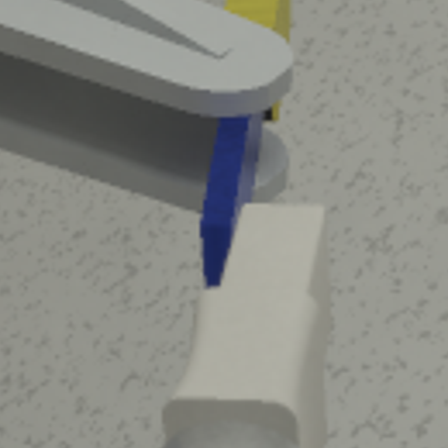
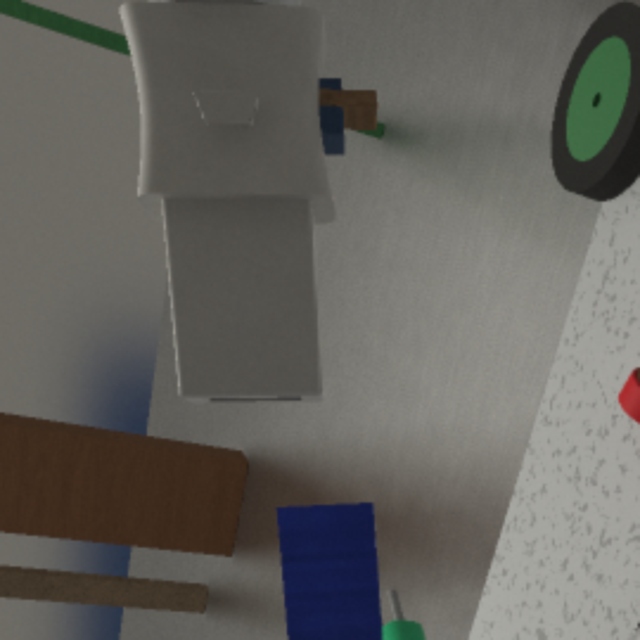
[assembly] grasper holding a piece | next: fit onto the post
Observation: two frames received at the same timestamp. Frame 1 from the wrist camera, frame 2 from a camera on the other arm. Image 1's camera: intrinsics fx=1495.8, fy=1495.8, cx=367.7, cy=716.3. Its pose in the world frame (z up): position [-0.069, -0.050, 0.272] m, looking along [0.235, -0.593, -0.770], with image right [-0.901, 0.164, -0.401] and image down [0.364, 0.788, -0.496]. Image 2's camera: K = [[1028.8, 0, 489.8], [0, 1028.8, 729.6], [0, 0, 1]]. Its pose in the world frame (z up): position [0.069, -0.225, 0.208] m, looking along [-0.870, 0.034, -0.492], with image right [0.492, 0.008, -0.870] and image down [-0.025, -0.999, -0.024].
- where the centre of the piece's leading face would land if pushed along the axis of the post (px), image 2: (264, 513)

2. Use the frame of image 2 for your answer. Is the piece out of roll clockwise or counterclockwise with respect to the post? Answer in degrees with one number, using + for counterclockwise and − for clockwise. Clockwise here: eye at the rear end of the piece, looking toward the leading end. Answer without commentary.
1.8
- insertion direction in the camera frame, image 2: [0.05, 0.99, 0.16]
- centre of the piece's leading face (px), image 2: (254, 399)
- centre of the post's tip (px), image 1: (218, 263)

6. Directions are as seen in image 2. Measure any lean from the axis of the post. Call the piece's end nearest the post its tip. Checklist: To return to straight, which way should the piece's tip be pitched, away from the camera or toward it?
The tip should be pitched 4.3° toward the camera.

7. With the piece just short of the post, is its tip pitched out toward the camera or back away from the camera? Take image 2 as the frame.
Back away from the camera
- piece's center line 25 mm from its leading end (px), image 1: (254, 411)
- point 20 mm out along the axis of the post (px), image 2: (310, 302)
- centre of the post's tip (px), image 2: (326, 505)
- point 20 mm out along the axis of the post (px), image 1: (202, 364)
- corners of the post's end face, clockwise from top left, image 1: (199, 224), (232, 225), (237, 299), (206, 299)

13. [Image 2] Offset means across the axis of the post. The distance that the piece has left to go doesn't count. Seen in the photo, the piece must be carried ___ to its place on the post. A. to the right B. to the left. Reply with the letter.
A

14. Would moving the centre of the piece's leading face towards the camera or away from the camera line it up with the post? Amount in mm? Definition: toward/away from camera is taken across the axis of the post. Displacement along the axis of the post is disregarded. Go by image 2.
towards, 10 mm

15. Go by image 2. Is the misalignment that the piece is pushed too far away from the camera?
Yes
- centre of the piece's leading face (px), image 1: (288, 265)
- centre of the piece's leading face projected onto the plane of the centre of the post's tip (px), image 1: (295, 206)

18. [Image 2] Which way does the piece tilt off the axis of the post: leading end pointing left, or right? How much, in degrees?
left, 0.9°

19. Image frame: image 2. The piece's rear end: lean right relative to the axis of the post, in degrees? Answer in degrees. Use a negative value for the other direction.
0.9

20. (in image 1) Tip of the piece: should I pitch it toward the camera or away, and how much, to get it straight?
Away, 2.0°

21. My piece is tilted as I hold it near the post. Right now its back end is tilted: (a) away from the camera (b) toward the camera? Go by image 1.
a
